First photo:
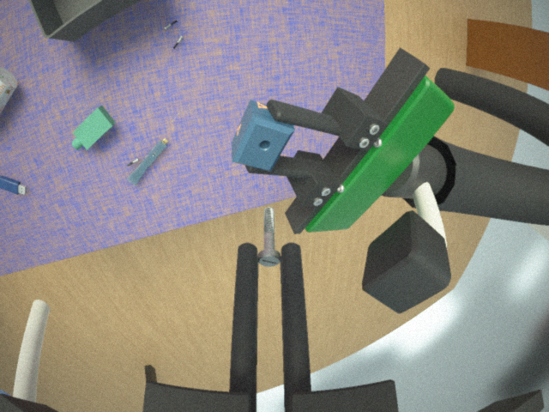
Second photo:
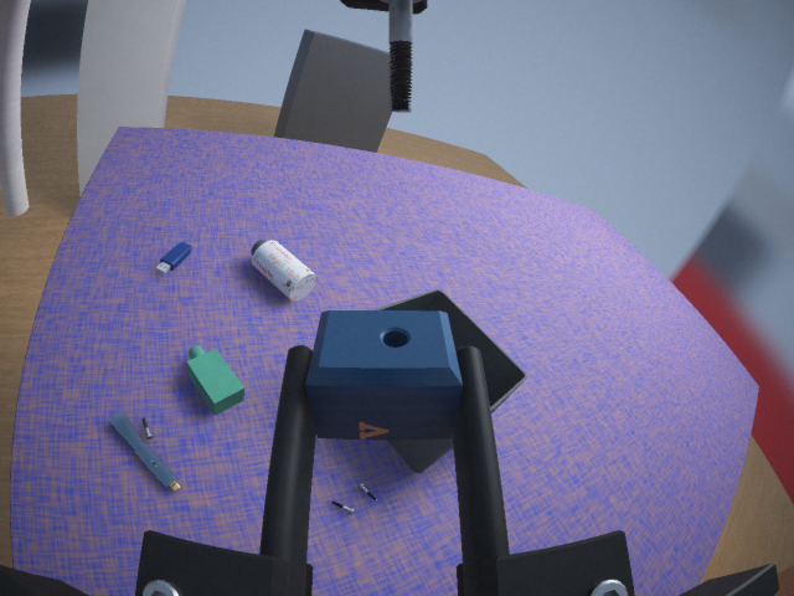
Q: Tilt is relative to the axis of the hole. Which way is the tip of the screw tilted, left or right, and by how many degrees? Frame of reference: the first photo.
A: Right, 7 degrees

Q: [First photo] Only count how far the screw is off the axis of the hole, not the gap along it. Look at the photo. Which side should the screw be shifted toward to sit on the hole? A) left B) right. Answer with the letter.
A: B

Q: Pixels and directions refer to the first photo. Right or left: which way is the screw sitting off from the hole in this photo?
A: left

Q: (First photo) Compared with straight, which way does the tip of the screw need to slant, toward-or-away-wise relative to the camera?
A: Toward the camera

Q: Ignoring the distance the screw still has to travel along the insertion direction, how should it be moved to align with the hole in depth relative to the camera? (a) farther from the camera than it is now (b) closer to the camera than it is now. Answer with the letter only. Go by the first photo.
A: a

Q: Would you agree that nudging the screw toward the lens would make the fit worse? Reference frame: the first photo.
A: Yes

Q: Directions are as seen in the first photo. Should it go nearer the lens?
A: No
